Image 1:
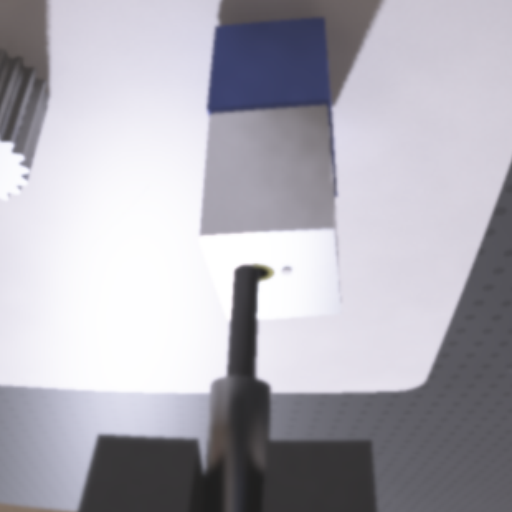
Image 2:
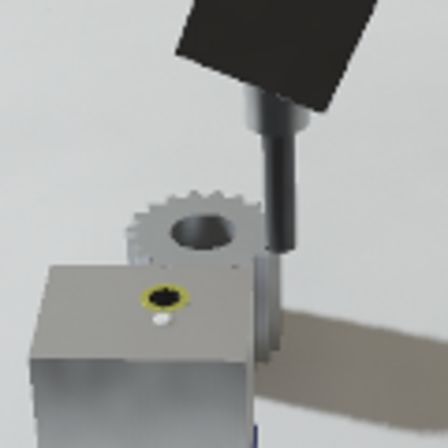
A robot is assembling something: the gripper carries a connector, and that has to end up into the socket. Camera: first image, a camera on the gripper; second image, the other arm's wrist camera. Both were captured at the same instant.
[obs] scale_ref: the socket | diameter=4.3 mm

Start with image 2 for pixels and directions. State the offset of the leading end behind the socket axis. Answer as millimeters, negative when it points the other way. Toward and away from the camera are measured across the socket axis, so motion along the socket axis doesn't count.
-2.0
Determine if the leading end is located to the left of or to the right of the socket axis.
right
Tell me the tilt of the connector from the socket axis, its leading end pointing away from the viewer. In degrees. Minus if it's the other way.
-2
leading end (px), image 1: [246, 267]
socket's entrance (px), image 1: [256, 272]
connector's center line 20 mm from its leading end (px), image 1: [240, 401]
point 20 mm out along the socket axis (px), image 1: [254, 384]
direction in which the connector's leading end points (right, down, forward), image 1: [0.00, -0.81, 0.58]
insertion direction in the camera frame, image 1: [-0.02, -0.79, 0.61]
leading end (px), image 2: [281, 248]
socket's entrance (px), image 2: [164, 298]
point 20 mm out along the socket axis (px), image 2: [158, 165]
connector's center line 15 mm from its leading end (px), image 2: [278, 143]
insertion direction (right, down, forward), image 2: [0.01, 0.79, 0.61]
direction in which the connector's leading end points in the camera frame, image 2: [0.04, 0.81, 0.59]
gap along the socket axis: 8.6 mm
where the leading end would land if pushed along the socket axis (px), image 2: [281, 303]
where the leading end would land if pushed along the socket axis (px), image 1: [248, 218]
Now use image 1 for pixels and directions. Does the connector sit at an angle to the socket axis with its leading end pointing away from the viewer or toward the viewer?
toward
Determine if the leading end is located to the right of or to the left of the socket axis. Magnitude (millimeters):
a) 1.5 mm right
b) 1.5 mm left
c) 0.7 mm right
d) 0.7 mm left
b
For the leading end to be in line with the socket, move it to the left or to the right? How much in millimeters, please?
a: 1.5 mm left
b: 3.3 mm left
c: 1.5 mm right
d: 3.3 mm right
c
